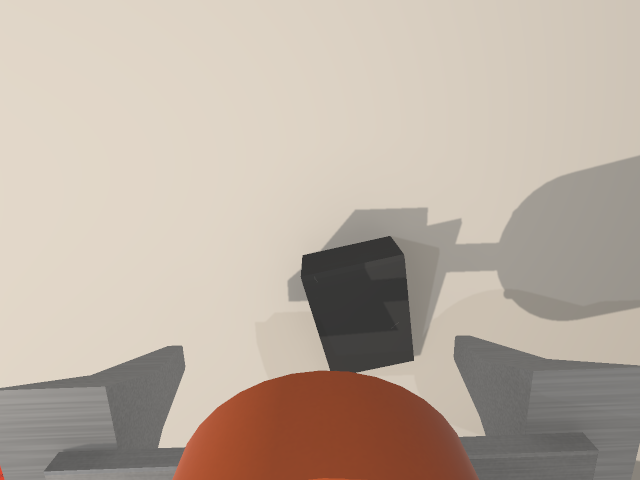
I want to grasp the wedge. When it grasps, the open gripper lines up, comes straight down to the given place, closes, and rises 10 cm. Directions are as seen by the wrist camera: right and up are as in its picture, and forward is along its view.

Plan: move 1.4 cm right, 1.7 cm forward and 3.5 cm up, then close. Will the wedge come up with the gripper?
Yes

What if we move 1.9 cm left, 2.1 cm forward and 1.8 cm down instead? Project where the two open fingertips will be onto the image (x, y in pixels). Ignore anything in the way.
(155, 385) and (386, 377)
